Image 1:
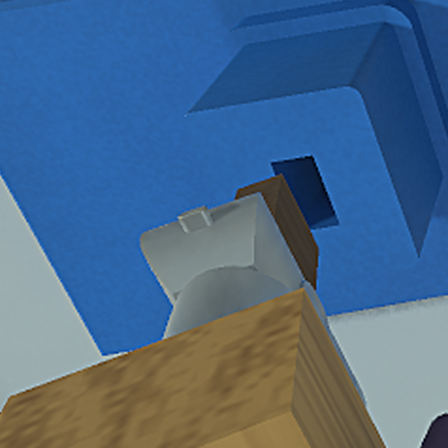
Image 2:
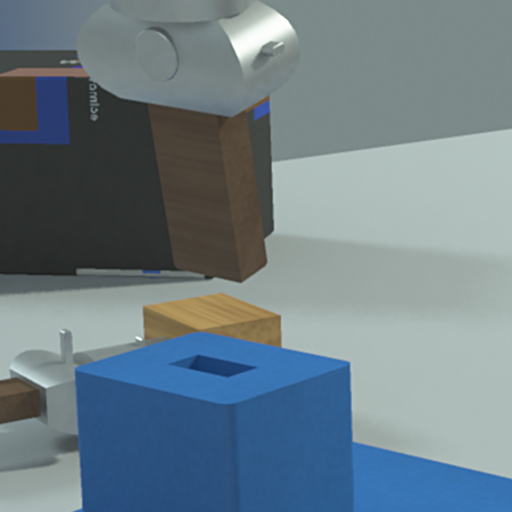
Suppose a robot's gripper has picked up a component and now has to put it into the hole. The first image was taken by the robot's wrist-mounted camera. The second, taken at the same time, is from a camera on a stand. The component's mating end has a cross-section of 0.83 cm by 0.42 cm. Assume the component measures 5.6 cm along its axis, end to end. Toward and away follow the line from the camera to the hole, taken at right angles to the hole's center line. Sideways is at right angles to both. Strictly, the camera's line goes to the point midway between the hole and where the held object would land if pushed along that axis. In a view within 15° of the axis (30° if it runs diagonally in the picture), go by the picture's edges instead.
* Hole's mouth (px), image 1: x=305, y=194
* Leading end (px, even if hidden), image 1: x=279, y=217
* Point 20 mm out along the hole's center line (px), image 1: x=249, y=302
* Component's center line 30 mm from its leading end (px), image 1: x=252, y=371
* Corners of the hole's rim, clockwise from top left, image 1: x=270, y=162, x=312, y=155, x=340, y=225, x=299, y=232
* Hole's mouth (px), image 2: x=212, y=365
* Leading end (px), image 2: x=221, y=267
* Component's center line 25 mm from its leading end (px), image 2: x=184, y=26
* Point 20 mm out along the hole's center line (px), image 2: x=204, y=168
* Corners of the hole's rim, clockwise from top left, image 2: x=166, y=364, x=198, y=354, x=259, y=367, x=227, y=377
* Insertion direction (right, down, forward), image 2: [0.02, 0.98, 0.19]
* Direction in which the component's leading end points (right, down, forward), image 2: [0.09, 0.90, 0.42]
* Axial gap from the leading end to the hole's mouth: 0.011 m
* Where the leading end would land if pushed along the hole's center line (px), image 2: x=226, y=373
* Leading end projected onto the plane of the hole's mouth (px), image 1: x=307, y=166

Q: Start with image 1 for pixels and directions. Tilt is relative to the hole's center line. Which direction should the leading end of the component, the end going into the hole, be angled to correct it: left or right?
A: right

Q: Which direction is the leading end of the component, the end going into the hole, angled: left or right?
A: left

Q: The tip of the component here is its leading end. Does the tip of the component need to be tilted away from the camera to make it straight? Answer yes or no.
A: no

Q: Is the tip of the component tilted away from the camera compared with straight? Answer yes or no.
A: yes

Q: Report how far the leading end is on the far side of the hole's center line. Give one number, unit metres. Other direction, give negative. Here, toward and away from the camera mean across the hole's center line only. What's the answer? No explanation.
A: -0.003

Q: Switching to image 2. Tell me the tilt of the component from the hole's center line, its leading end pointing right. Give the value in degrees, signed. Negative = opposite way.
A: +5.8

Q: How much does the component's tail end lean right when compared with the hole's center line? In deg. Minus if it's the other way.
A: -5.8

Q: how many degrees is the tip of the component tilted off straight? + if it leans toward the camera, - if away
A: -13.4°
